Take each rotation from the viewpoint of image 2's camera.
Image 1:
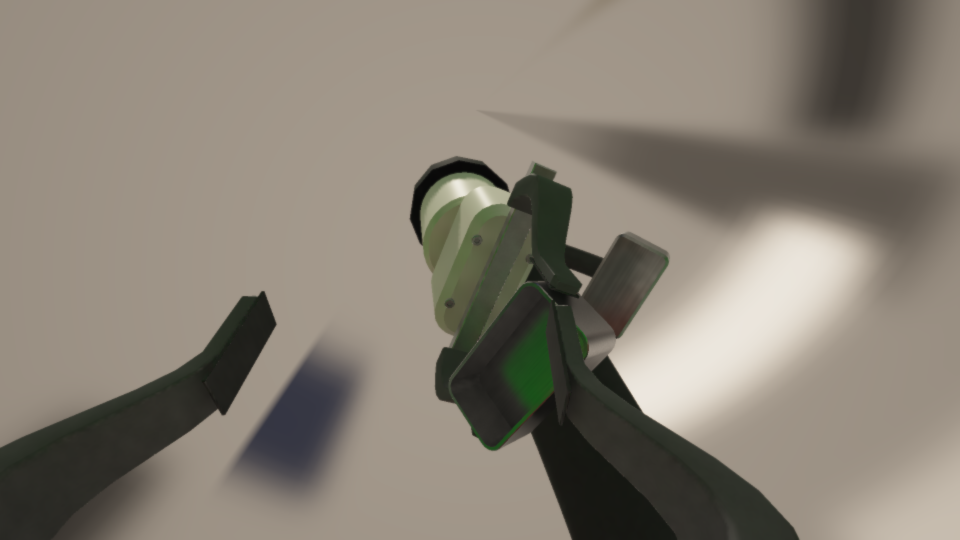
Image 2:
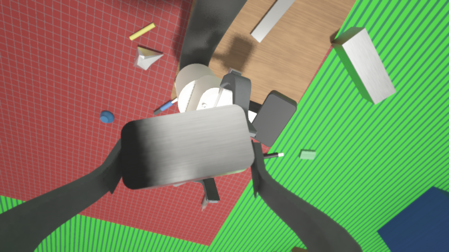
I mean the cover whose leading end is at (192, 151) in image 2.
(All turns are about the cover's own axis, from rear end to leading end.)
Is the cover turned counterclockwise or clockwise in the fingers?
counterclockwise

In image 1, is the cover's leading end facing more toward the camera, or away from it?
toward
